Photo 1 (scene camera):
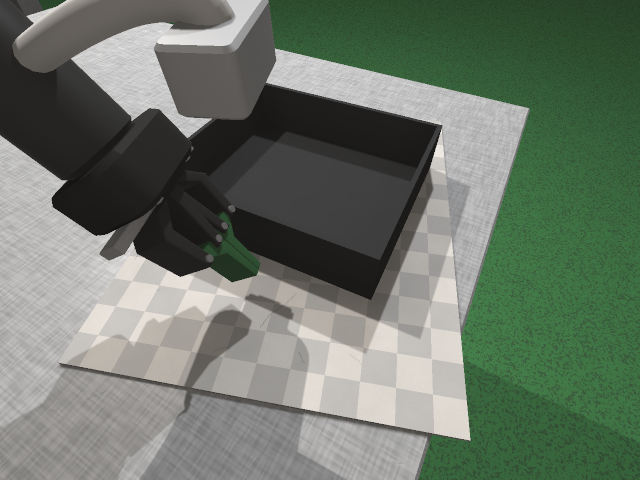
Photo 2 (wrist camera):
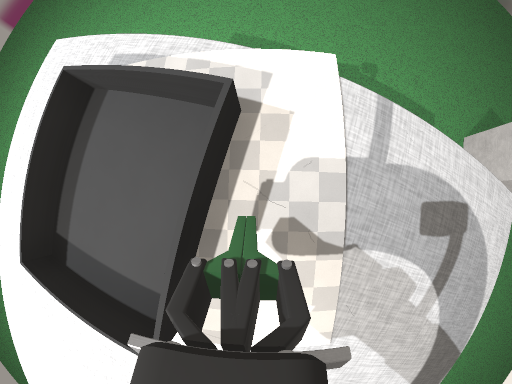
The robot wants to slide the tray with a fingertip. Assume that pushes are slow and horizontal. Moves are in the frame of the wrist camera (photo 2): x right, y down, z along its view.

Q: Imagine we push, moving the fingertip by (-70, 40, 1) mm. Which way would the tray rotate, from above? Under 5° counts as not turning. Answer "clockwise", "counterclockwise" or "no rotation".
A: clockwise
